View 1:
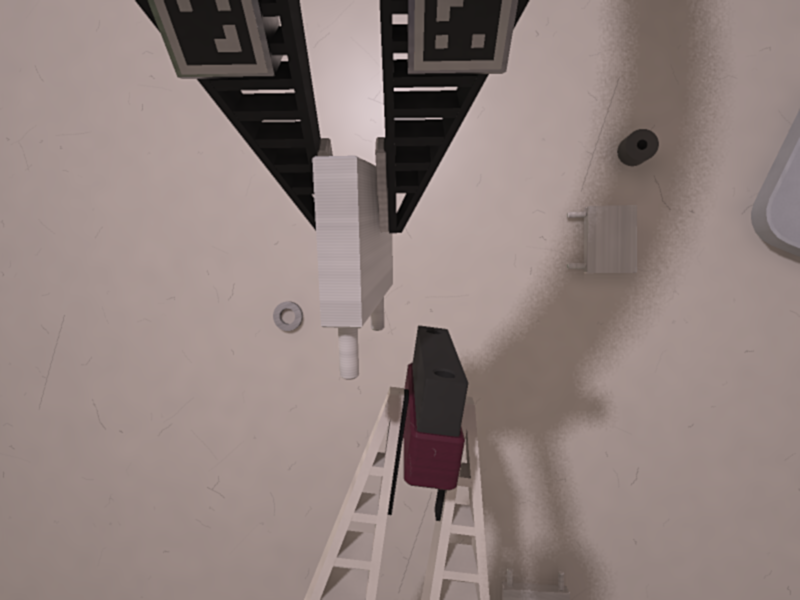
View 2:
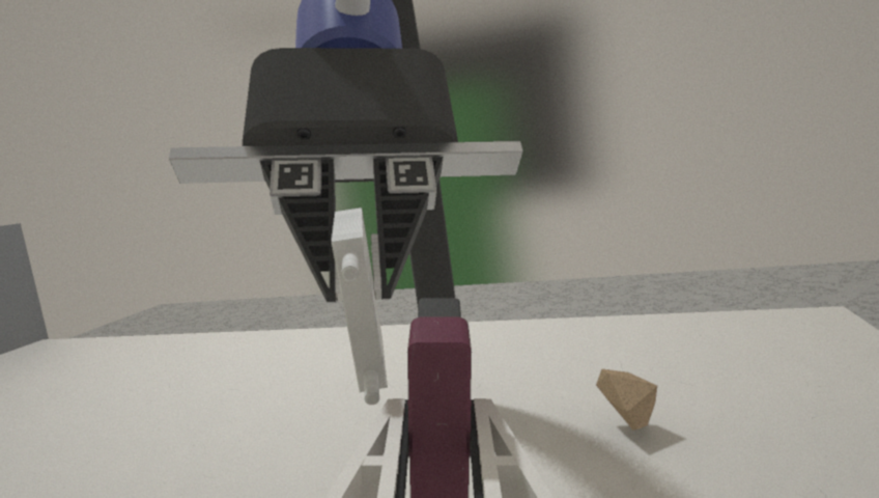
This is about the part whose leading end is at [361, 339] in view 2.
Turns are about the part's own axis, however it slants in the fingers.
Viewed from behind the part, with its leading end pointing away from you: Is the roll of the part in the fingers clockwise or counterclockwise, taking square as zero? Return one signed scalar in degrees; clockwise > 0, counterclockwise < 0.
+6

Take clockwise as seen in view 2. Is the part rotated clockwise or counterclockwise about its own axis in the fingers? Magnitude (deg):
6° counterclockwise

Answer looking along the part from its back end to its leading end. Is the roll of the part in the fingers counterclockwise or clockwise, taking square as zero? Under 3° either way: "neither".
clockwise
